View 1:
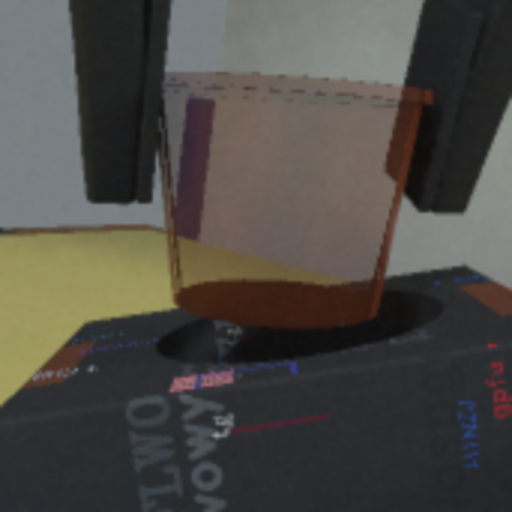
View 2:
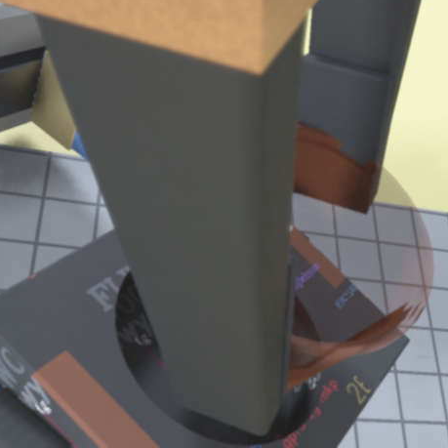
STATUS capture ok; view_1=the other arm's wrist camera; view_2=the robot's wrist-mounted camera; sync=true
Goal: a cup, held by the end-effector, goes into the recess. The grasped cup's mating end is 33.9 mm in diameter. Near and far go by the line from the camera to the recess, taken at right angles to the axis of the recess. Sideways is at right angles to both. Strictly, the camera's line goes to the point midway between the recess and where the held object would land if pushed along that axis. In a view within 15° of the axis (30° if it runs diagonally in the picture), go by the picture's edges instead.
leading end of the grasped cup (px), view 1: (275, 303)
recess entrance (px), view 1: (299, 322)
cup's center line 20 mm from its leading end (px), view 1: (282, 183)
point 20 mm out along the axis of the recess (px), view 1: (282, 202)
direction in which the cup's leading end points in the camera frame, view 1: [-0.06, 0.99, 0.13]
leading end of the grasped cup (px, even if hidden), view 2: (247, 319)
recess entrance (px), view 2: (227, 334)
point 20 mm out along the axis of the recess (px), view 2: (275, 280)
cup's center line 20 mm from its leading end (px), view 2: (282, 272)
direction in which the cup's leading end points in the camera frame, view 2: [-0.40, 0.55, 0.73]
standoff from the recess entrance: 3.6 mm
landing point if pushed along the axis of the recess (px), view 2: (239, 328)
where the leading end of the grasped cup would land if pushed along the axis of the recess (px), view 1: (278, 324)

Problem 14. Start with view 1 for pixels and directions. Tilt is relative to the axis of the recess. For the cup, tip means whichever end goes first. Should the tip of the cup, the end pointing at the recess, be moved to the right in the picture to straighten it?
Yes

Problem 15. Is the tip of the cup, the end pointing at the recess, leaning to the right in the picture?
No

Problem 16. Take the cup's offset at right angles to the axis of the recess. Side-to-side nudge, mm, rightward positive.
3.5 mm

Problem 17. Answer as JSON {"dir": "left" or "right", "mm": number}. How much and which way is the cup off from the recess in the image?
{"dir": "left", "mm": 3.5}

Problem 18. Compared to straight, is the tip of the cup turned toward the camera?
No

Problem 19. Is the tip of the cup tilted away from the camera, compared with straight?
Yes

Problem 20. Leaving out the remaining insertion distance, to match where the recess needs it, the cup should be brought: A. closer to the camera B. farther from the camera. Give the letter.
A

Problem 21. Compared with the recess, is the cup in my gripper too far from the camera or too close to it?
It's too far from the camera.

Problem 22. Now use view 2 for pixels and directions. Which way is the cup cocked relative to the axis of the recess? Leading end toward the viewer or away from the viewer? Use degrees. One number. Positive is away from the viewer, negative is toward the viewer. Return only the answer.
11

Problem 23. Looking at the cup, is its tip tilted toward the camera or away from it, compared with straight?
away
